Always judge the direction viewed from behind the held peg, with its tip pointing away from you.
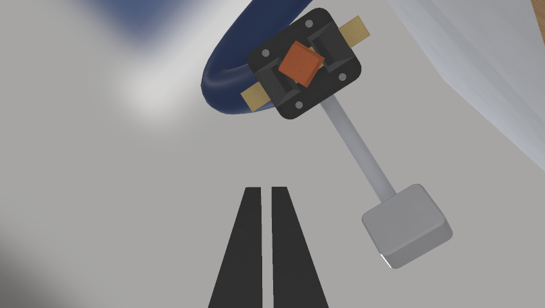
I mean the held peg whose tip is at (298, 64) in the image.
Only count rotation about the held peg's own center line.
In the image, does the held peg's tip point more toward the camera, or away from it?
toward
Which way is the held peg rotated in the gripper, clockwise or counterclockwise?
clockwise
